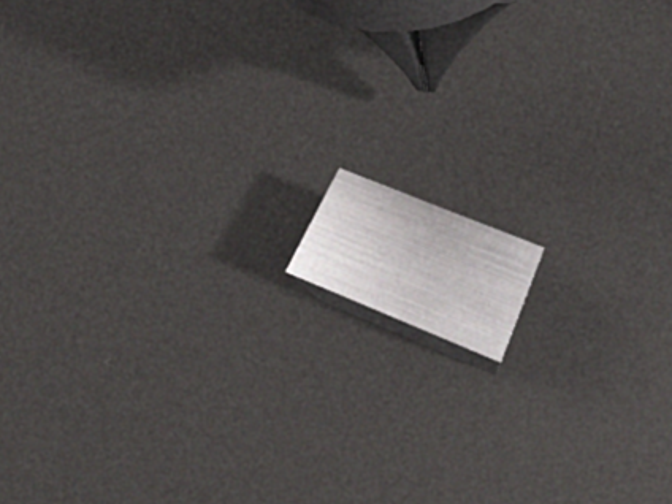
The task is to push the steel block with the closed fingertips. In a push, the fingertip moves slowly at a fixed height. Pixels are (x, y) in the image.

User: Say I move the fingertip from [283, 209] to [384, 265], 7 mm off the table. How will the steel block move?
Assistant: It slides along with almost no turn.
